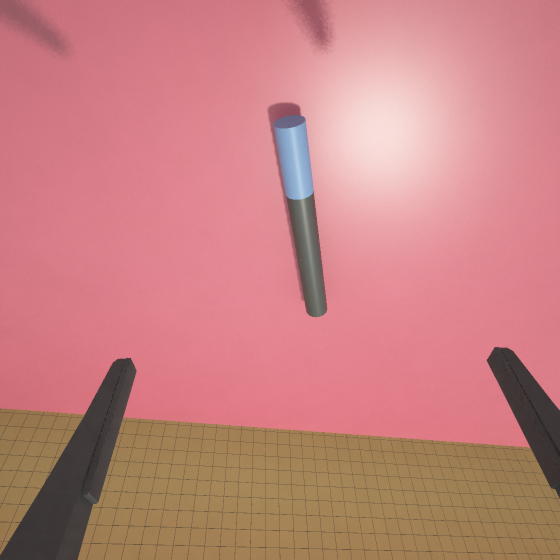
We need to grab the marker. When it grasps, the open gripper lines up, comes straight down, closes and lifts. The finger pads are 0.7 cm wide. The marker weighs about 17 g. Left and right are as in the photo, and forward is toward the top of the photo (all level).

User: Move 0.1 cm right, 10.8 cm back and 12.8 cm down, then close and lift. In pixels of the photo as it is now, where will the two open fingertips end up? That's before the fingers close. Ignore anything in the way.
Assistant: [218, 301] and [362, 297]

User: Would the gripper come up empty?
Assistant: No

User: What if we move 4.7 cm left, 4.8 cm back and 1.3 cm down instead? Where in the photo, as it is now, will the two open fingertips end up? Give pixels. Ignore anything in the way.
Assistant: [55, 408] and [317, 400]

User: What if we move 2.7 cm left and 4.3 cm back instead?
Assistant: [91, 432] and [375, 423]

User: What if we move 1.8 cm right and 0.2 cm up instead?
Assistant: [194, 368] and [553, 357]

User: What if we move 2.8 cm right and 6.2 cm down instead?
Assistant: [240, 237] and [493, 230]
